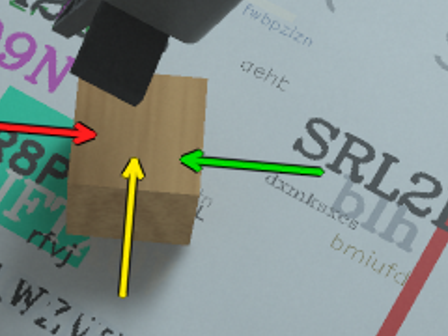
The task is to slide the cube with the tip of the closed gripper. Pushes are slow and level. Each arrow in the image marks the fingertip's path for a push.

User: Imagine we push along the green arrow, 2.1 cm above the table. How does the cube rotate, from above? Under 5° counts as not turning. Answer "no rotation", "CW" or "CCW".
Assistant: no rotation
